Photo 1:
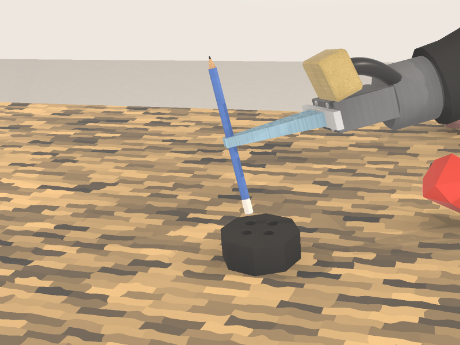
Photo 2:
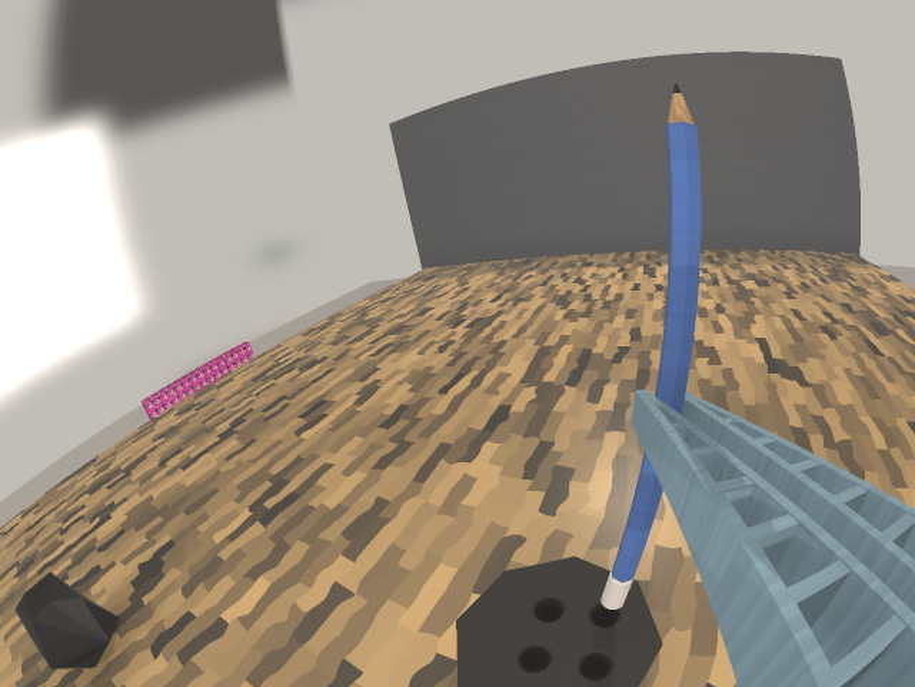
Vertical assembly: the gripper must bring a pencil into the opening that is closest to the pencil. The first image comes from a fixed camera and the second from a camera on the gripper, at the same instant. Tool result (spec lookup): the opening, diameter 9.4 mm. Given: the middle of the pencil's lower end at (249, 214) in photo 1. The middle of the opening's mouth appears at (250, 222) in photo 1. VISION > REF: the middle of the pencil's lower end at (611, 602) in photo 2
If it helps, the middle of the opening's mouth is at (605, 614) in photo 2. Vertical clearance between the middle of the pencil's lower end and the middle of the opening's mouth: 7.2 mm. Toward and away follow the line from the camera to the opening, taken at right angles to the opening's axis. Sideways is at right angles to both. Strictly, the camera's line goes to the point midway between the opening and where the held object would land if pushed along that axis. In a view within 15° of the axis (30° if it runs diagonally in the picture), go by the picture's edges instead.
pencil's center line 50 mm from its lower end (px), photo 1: (235, 157)
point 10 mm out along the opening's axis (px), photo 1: (249, 211)
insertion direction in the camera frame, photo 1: [0.07, 0.94, 0.34]
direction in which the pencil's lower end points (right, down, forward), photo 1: [0.24, 0.95, 0.17]
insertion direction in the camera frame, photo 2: [0.20, 0.91, 0.36]
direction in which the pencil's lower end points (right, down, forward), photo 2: [0.00, 0.97, 0.23]
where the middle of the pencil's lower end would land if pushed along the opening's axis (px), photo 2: (609, 612)
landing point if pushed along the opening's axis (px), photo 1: (249, 221)

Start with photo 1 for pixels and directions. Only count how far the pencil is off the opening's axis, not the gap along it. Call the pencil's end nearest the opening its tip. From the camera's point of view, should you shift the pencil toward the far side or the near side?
The near side

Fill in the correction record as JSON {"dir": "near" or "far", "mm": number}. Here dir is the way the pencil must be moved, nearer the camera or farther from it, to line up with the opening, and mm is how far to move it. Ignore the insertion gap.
{"dir": "near", "mm": 1.5}

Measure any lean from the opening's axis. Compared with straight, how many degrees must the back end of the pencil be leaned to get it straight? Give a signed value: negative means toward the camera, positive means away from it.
-10°

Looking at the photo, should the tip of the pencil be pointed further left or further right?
It should be pointed further left.

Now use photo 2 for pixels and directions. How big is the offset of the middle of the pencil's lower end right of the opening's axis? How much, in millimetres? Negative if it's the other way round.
1.4

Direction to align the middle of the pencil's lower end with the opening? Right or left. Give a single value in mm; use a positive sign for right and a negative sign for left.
-1.4
